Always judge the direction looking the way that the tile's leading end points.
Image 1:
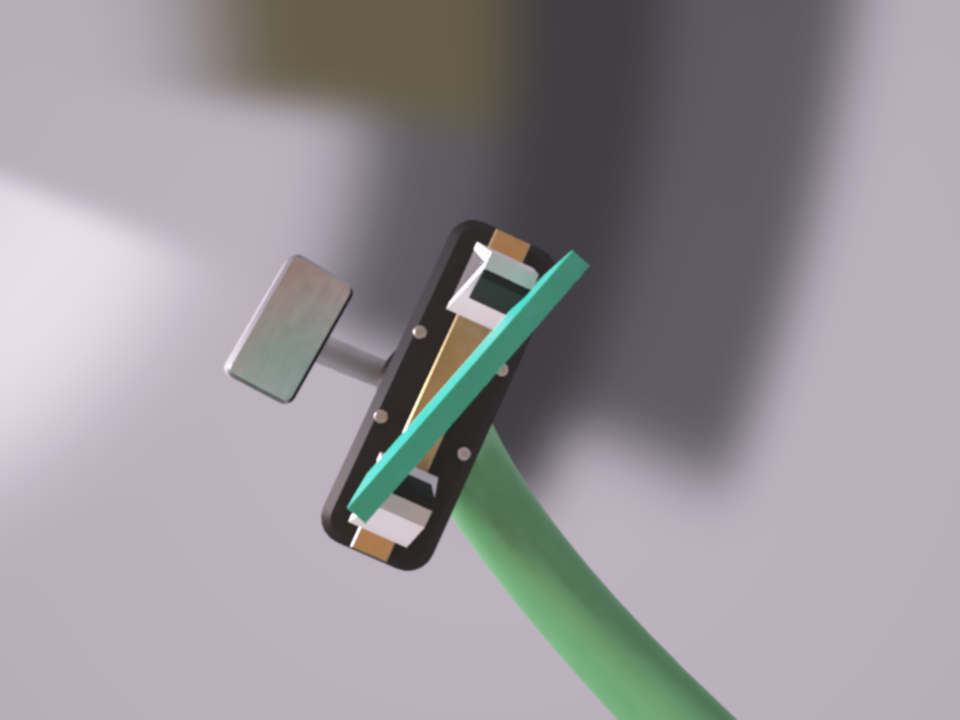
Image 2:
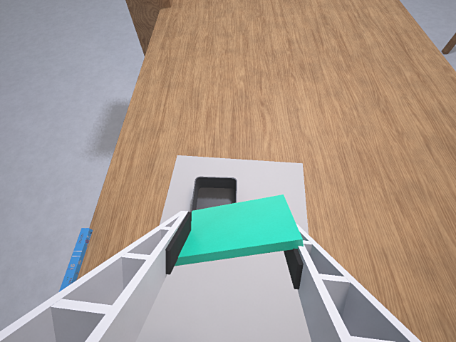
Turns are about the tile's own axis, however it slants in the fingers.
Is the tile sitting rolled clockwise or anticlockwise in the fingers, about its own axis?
anticlockwise
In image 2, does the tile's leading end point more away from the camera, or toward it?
away
